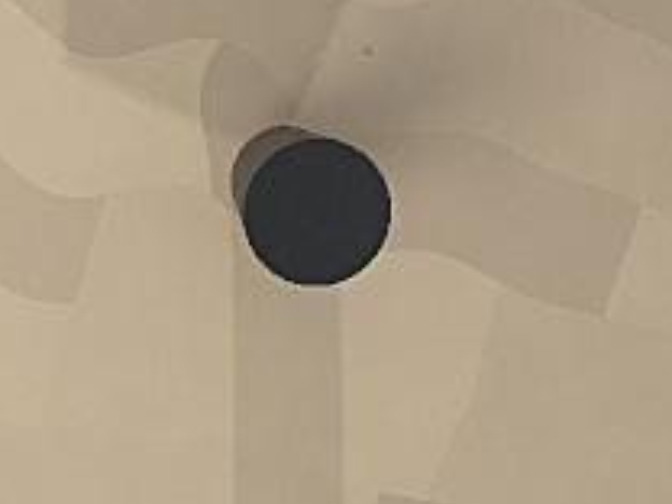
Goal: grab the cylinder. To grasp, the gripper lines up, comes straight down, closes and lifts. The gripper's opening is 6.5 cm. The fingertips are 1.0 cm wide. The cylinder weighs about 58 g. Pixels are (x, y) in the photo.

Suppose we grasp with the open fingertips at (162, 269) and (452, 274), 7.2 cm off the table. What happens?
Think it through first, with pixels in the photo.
Way in: clear.
The fingers overlap it by 1.6 cm from their tips.
They meet a corner or a slope.
That's too steep for friction to hold.
Answer: It slips out as the fingers close.
